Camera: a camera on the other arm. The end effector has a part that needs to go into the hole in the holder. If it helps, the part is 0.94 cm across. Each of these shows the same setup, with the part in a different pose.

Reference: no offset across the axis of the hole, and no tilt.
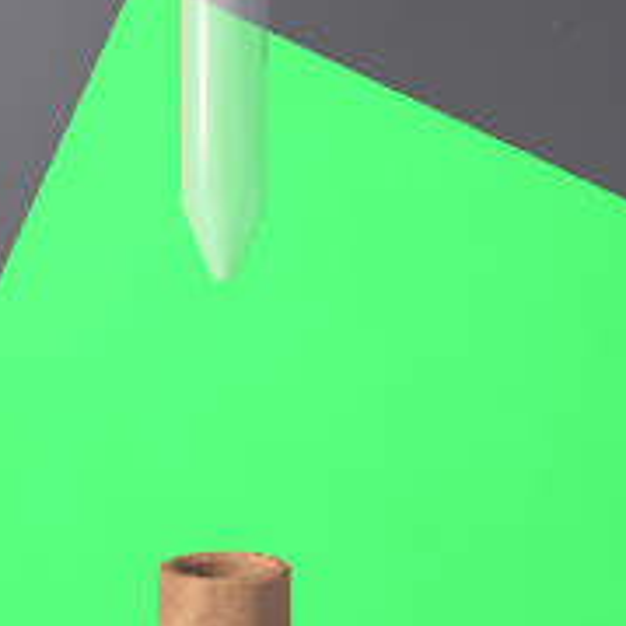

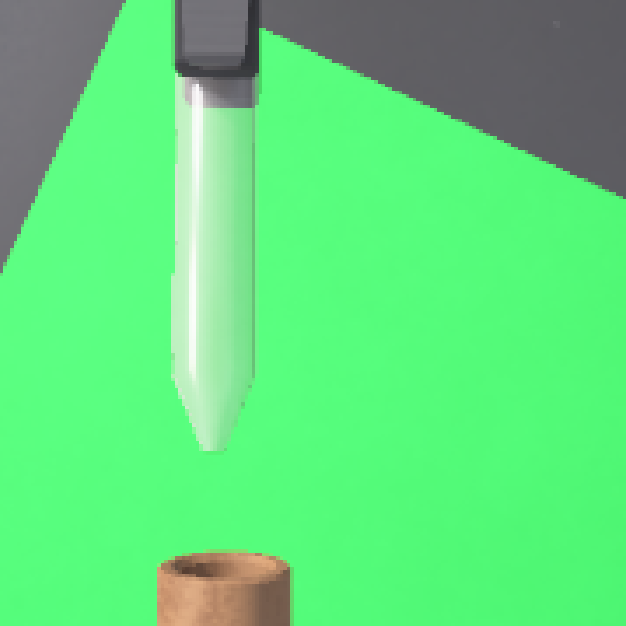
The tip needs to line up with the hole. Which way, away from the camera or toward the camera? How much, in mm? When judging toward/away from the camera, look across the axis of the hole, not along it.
away, 1.4 mm
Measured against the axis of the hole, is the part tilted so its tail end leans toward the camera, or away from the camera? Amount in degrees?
away, 11 degrees
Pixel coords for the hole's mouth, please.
(224, 564)
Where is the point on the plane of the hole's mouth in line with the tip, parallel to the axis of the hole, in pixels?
(213, 567)
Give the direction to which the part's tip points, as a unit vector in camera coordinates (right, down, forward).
[0.00, 0.98, -0.20]

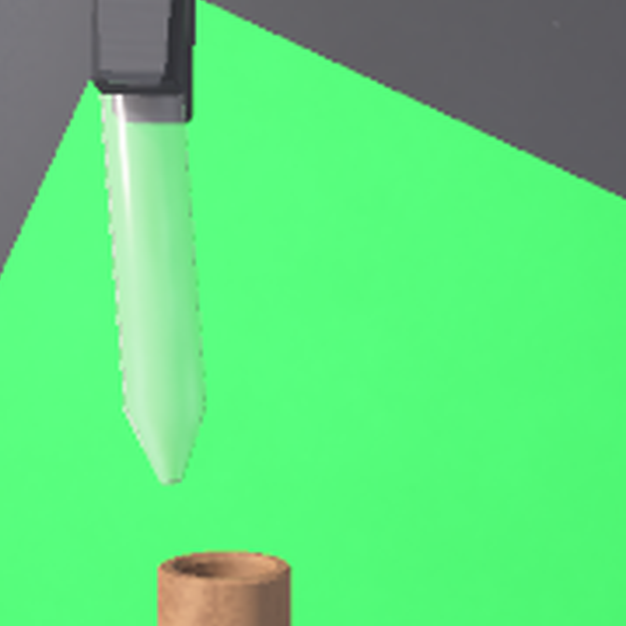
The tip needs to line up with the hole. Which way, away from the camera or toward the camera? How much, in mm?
toward, 2.9 mm
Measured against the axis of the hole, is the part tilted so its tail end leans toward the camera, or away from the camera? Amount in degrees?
toward, 1 degree
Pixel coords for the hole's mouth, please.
(224, 564)
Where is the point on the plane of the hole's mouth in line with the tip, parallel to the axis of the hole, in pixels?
(171, 559)
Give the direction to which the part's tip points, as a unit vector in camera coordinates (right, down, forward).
[0.07, 1.00, 0.02]

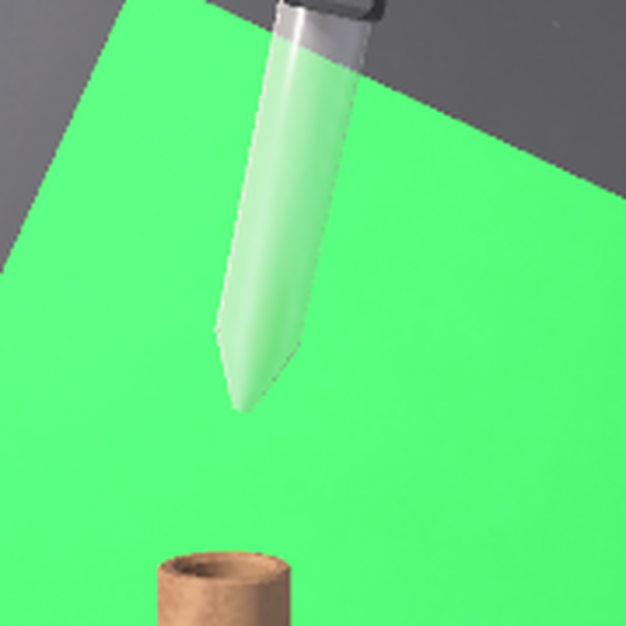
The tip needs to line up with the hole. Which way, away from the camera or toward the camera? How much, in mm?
0.0 mm
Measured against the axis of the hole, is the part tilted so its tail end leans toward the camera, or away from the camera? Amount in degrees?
toward, 17 degrees
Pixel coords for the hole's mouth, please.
(224, 564)
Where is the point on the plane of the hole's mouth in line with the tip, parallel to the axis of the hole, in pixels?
(243, 564)
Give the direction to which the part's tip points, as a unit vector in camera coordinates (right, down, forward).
[-0.20, 0.94, 0.28]

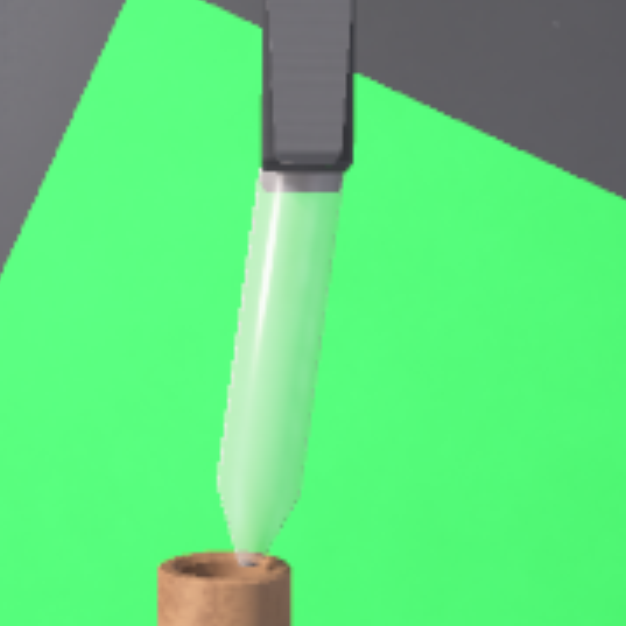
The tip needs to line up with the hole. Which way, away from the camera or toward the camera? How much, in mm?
away, 1.2 mm
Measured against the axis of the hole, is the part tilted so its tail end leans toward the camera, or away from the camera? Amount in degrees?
0 degrees
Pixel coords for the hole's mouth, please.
(224, 564)
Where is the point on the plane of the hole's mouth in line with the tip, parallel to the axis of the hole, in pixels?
(248, 567)
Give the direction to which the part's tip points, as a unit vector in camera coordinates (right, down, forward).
[-0.14, 0.99, 0.00]

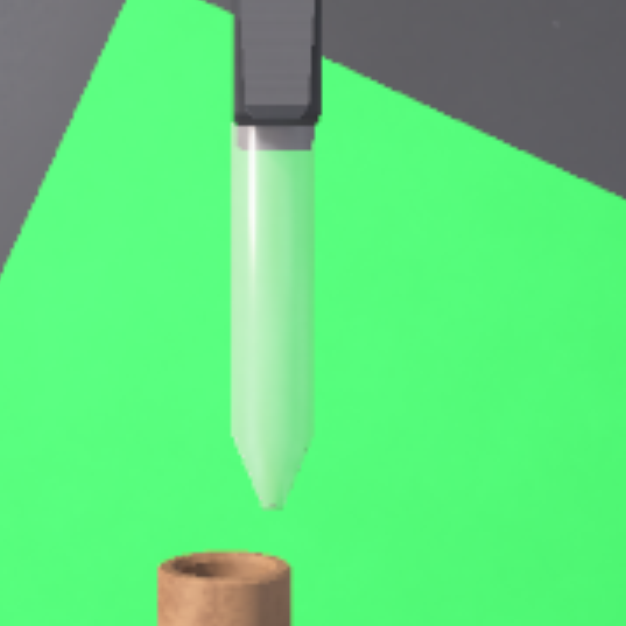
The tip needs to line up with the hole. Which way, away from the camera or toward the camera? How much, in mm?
toward, 3.6 mm
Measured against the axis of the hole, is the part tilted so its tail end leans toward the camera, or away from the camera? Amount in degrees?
0 degrees
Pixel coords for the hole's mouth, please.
(224, 564)
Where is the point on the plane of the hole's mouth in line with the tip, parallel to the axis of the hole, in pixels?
(272, 557)
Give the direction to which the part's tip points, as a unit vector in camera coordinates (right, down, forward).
[0.00, 1.00, 0.00]

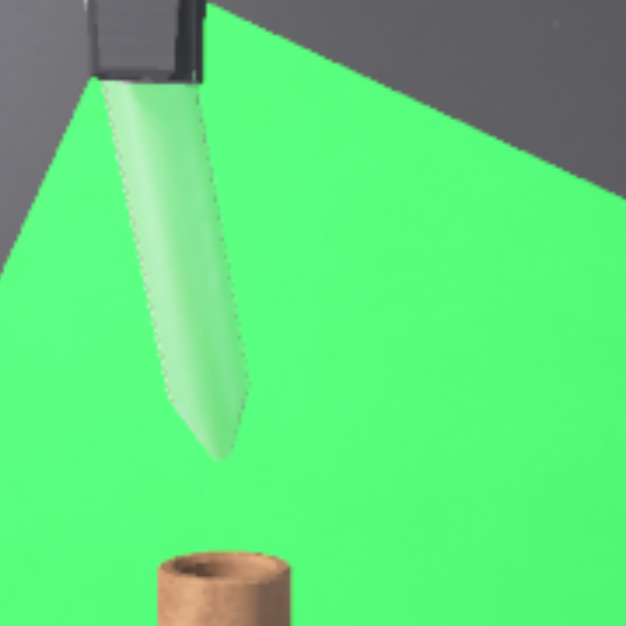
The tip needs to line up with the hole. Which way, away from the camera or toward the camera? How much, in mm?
toward, 4.6 mm
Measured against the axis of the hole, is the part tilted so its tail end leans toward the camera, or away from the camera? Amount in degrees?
toward, 21 degrees
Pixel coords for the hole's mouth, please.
(224, 564)
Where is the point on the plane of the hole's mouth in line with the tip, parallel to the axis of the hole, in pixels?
(222, 555)
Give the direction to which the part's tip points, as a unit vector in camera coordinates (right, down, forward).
[0.16, 0.92, 0.35]

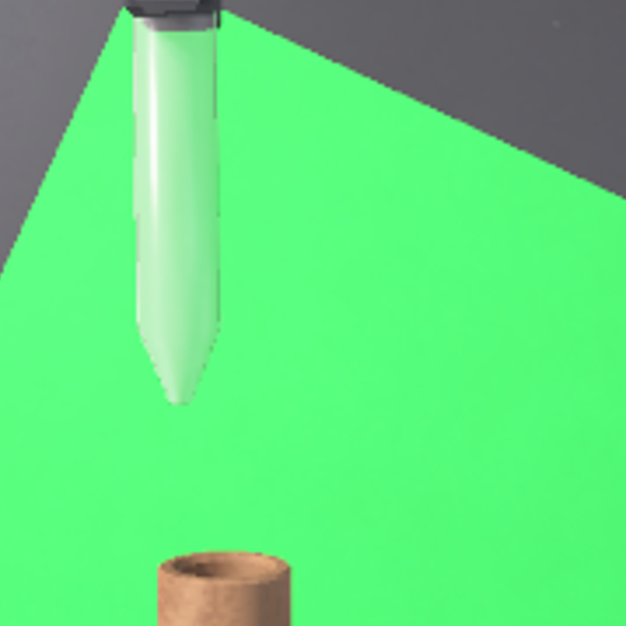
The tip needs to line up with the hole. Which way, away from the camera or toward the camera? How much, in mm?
toward, 0.7 mm
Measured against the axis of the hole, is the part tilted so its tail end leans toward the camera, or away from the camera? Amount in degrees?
0 degrees
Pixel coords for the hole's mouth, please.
(224, 564)
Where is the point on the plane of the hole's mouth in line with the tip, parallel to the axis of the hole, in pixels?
(180, 563)
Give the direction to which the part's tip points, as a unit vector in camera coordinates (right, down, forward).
[0.02, 1.00, -0.01]
